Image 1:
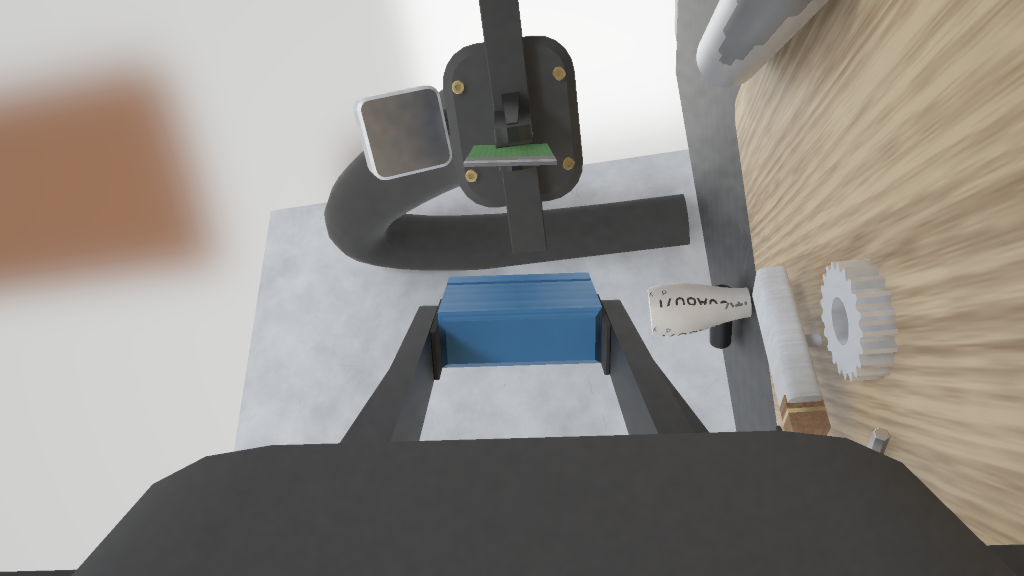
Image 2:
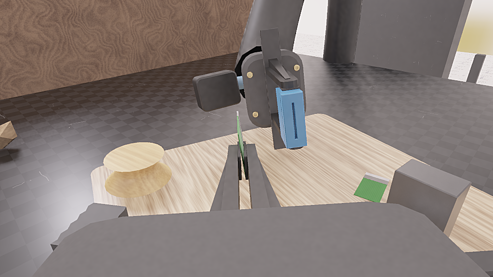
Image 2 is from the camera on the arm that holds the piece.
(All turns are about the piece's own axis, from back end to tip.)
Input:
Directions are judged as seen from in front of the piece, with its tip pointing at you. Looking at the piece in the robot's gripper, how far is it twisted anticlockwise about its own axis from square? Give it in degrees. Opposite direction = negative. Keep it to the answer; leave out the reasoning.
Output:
-6
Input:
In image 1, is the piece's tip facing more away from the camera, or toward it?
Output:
toward
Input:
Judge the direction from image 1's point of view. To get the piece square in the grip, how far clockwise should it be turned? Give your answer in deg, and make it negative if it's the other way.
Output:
-6
